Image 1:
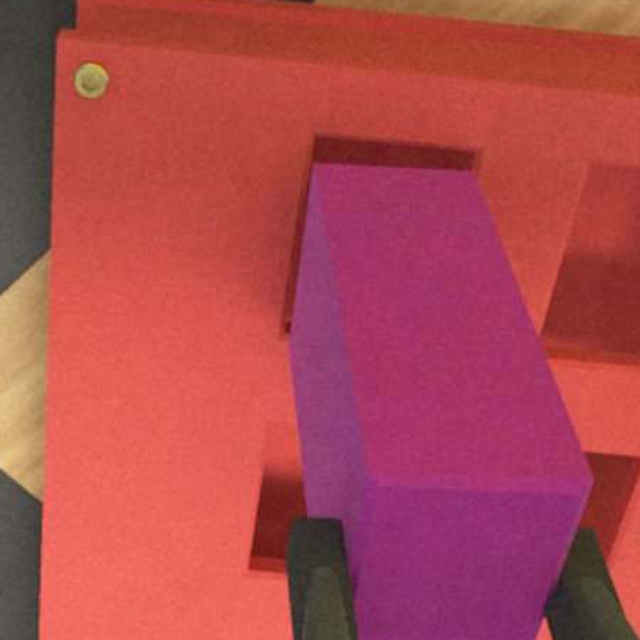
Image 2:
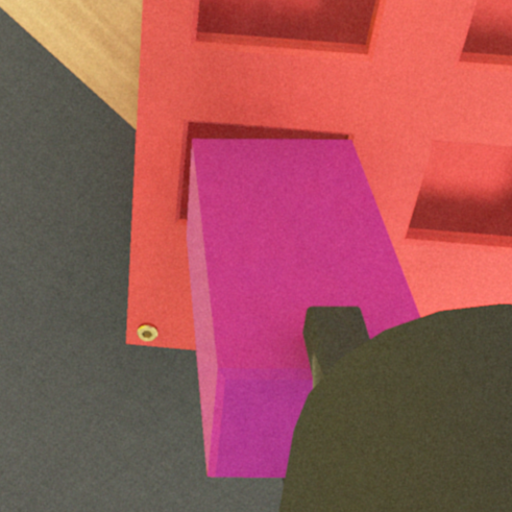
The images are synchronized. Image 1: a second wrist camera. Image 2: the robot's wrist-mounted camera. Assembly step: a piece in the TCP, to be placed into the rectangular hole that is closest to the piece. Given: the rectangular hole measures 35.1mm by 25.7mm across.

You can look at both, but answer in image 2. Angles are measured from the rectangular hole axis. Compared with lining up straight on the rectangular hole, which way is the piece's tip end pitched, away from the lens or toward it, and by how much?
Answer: Away from the lens, 1.6°
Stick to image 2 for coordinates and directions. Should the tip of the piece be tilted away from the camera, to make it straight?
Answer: No
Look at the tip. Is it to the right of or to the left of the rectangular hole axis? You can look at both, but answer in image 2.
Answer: right
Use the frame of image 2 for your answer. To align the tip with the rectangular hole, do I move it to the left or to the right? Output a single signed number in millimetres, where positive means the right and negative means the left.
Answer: -1
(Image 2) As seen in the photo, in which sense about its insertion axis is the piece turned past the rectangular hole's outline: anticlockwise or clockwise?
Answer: anticlockwise
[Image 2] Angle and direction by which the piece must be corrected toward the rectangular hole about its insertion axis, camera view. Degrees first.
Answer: 1.9° clockwise
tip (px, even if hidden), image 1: [375, 260]
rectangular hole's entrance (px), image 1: [375, 249]
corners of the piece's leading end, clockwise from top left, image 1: [319, 167], [463, 174], [425, 344], [295, 338]
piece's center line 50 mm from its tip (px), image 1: [419, 451]
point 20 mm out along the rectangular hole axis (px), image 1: [388, 303]
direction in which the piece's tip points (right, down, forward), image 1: [0.00, -0.66, 0.75]
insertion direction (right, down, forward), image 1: [0.04, -0.58, 0.81]
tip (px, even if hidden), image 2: [265, 187]
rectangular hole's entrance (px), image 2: [260, 181]
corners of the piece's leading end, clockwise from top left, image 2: [197, 141], [344, 142], [328, 230], [191, 229]
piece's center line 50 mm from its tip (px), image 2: [296, 327]
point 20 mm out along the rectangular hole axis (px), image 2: [261, 232]
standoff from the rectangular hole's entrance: 2 mm
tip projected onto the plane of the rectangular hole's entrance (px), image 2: [265, 182]
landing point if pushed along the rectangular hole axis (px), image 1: [374, 255]
